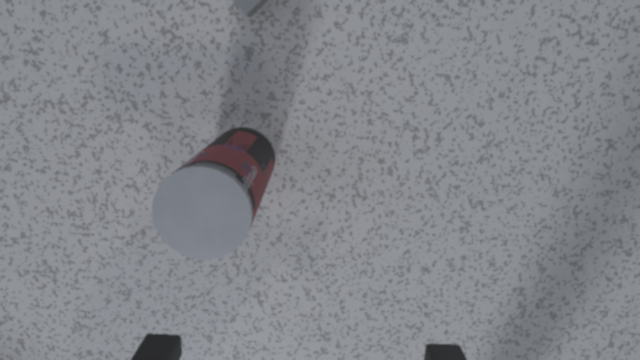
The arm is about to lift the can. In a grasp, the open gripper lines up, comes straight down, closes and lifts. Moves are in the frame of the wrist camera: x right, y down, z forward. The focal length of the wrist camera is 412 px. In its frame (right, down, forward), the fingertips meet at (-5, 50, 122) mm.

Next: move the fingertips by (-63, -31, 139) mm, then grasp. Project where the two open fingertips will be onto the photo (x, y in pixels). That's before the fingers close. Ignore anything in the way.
(156, 208) and (269, 212)

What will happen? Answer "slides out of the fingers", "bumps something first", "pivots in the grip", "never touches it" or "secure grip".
secure grip
